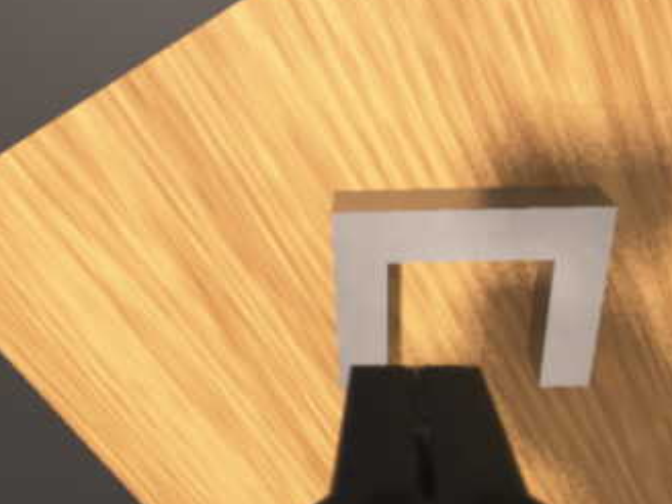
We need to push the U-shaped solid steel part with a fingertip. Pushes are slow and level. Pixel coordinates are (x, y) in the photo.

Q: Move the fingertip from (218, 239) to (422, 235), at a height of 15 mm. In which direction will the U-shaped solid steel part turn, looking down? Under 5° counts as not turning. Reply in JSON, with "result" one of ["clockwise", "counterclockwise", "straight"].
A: {"result": "clockwise"}
